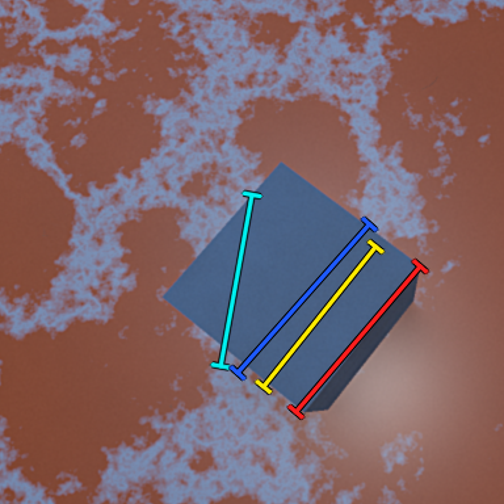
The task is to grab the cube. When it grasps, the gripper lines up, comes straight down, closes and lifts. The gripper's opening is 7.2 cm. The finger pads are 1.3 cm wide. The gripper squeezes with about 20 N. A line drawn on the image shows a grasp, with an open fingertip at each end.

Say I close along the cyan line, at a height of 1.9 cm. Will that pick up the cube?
No
